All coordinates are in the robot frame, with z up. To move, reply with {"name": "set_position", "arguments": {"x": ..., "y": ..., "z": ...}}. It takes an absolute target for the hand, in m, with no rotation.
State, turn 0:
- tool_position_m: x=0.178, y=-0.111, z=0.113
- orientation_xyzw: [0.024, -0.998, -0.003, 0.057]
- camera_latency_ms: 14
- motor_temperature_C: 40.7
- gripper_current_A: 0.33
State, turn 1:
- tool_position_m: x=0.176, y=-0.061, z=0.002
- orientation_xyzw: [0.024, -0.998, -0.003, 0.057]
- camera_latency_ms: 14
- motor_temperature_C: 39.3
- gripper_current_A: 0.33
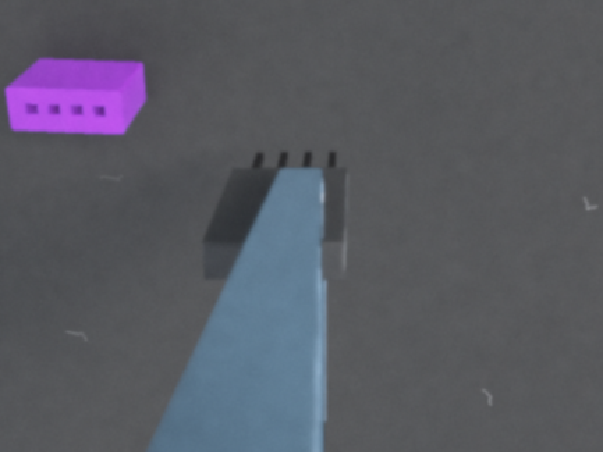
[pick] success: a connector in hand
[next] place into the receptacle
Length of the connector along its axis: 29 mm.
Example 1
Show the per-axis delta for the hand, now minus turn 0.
x=-0.002, y=0.050, z=-0.111

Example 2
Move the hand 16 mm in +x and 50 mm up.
{"name": "set_position", "arguments": {"x": 0.192, "y": -0.061, "z": 0.052}}

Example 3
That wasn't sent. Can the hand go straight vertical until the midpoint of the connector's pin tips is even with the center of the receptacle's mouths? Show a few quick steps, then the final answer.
Now at x=0.176, y=-0.061, z=0.002
Move by x=0.000, y=0.000, z=-0.006
x: 0.176 + 0.000 = 0.176
y: -0.061 + 0.000 = -0.061
z: 0.002 - 0.006 = -0.004
So: {"name": "set_position", "arguments": {"x": 0.176, "y": -0.061, "z": -0.004}}

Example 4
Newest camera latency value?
14 ms
